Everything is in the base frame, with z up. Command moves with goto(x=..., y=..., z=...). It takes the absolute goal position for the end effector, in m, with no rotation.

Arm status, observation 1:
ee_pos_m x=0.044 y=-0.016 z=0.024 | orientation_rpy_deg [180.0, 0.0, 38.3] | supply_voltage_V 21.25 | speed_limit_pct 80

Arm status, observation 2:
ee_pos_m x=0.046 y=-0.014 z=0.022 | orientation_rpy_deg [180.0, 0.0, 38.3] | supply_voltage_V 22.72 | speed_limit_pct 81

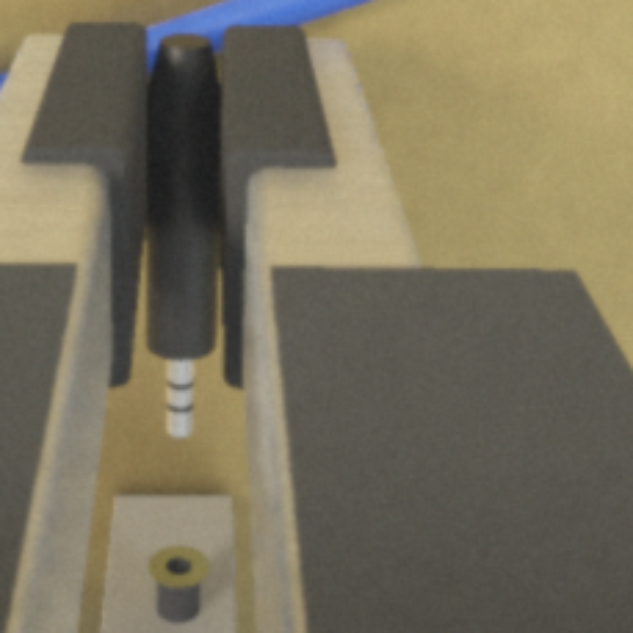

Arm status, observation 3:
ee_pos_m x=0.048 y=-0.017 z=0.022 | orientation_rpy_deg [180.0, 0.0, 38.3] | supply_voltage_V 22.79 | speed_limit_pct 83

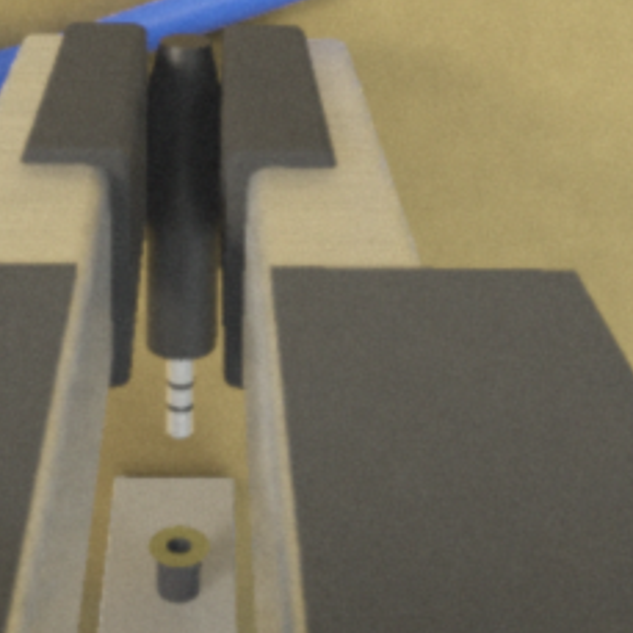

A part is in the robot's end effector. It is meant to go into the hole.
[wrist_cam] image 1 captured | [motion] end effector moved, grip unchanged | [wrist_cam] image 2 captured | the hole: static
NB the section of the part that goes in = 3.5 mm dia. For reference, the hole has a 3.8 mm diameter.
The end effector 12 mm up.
goto(x=0.048, y=-0.017, z=0.034)
